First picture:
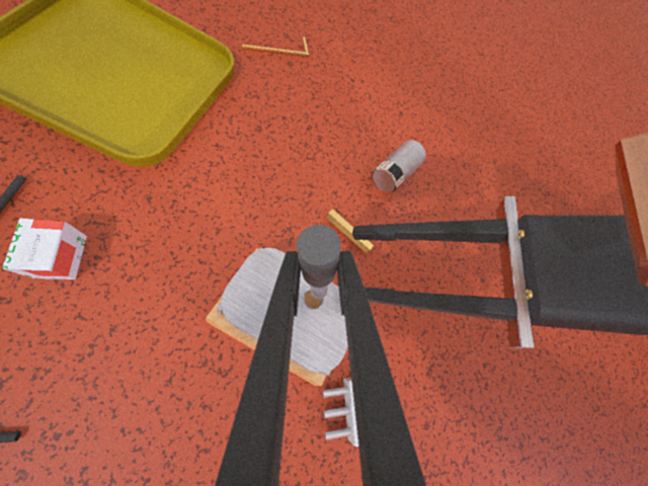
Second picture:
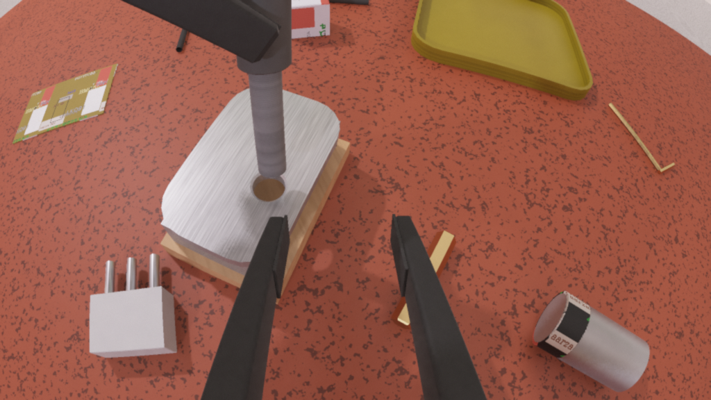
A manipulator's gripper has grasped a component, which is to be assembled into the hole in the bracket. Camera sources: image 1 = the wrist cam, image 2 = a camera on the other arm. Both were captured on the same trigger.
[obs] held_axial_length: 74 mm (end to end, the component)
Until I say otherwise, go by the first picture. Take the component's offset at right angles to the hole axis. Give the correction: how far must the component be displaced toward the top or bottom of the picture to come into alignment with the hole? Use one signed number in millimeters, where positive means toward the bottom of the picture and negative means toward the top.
+2 mm
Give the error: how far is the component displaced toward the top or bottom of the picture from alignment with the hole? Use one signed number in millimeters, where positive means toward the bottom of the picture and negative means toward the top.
-2 mm
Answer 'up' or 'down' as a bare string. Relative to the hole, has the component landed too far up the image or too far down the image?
up
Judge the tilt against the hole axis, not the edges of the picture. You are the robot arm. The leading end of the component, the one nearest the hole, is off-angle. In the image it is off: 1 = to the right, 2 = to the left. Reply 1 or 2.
1
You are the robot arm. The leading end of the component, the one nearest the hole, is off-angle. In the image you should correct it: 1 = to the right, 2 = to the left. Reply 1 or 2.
2
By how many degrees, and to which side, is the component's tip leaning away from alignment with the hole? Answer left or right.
17 degrees, right
